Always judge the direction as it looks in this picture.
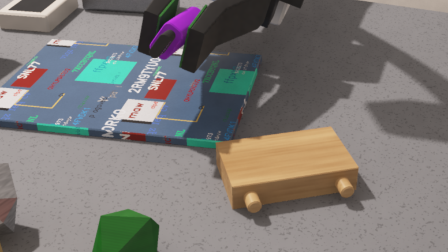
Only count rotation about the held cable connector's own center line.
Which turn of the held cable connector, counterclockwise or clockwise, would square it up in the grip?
counterclockwise
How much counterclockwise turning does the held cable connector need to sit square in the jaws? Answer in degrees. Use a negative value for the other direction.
19
